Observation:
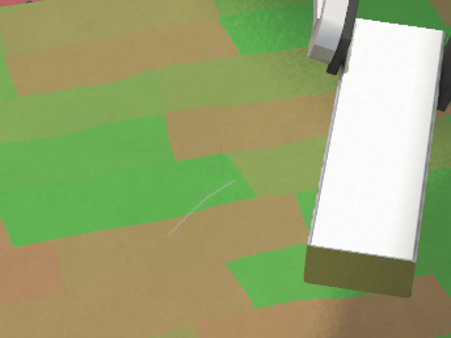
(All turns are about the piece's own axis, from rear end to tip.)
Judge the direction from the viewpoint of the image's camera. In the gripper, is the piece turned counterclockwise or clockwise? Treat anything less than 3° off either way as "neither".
counterclockwise
